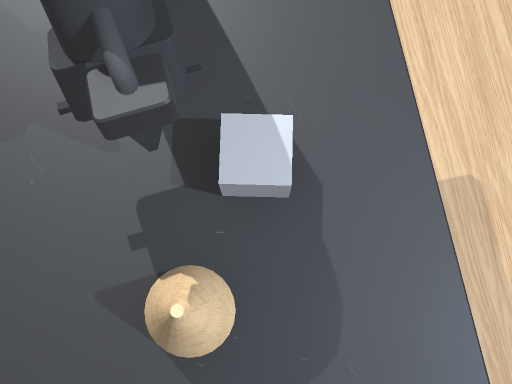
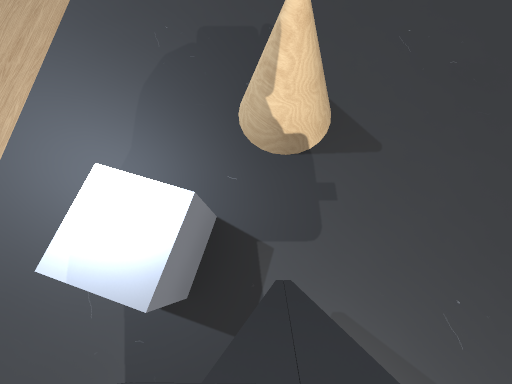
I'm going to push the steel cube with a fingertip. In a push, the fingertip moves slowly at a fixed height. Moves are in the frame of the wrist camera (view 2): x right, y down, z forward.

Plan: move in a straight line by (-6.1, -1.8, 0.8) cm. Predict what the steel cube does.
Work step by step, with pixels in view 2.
The push goes from (283, 285) to (160, 244).
In view 2, it goes mostly left.
The center of mass is at (146, 237). Projected to the push's height, it's at (128, 233).
The push's line passes through the center of mass.
Pushing left, through the center of mass, slides it with almost no turn.
Answer: It slides along with almost no turn.

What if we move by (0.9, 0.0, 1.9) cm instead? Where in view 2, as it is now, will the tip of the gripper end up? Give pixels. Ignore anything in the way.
(295, 272)

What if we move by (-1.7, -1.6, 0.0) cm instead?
(246, 251)

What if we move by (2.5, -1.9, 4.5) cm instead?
(312, 230)

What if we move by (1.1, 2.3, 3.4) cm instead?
(295, 301)
